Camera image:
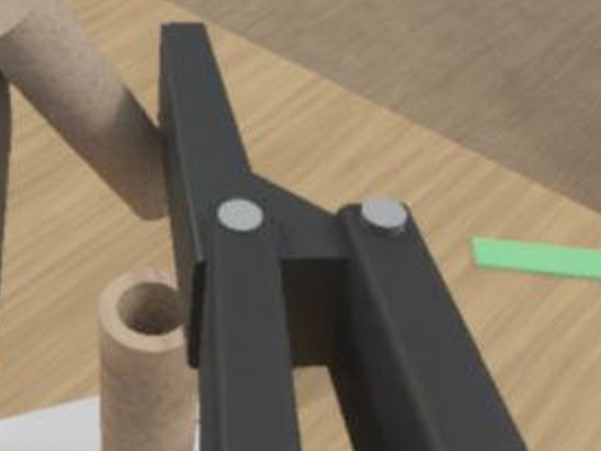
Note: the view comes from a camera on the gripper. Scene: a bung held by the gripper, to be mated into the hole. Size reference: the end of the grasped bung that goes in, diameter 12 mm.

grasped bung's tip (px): (163, 193)
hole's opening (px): (151, 308)
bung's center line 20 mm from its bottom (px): (90, 106)
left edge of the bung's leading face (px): (134, 205)
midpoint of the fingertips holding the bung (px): (83, 75)
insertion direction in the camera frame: [0.02, 0.81, 0.58]
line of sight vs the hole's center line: 41°
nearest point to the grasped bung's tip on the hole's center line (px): (156, 158)
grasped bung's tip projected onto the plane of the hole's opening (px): (157, 344)
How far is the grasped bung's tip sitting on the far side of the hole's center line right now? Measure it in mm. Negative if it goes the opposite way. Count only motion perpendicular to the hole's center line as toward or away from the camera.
-8.1
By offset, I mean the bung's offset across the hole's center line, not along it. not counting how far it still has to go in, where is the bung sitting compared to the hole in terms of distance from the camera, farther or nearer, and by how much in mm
nearer, 8.1 mm
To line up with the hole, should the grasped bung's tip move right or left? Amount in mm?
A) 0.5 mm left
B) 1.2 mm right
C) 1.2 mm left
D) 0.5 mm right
C
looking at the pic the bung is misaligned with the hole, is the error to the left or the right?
to the right
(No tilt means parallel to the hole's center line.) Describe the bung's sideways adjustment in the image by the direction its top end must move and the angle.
Right, 33°
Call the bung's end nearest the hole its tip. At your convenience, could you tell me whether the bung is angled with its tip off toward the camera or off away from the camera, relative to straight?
Away
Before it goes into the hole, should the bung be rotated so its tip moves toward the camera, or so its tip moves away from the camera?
It should be rotated so its tip moves toward the camera.
